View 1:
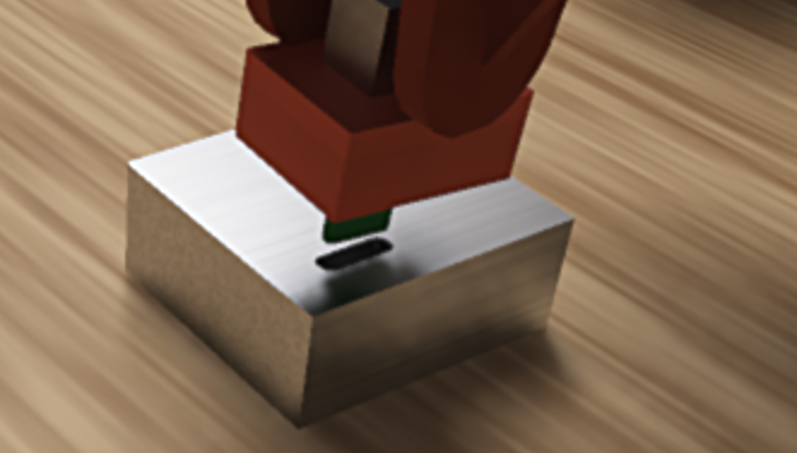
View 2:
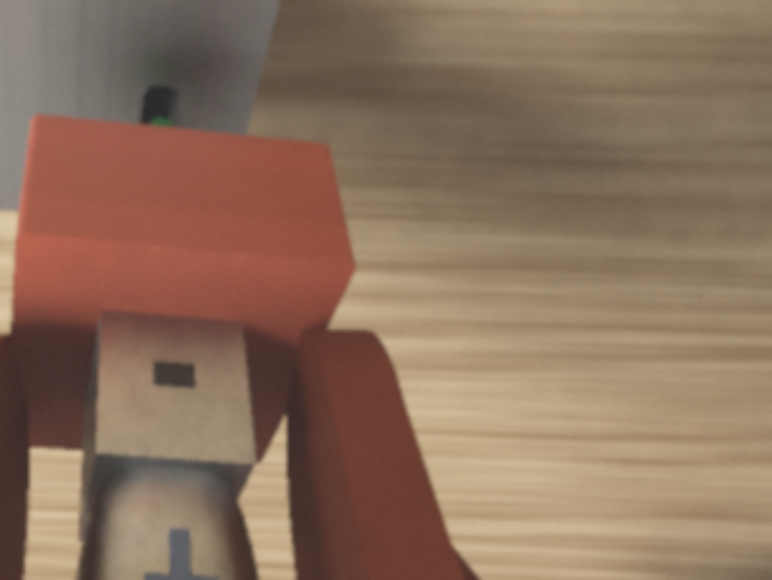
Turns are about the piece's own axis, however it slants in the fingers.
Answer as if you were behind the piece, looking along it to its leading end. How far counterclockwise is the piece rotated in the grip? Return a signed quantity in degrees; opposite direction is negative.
-9
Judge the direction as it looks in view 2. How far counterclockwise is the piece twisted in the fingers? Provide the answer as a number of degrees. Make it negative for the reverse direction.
-9
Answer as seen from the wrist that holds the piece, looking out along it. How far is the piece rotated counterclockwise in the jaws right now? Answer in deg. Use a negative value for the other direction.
-9
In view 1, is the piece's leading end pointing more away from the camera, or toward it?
away
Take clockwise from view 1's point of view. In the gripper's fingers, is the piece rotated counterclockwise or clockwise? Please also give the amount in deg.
clockwise, 9°
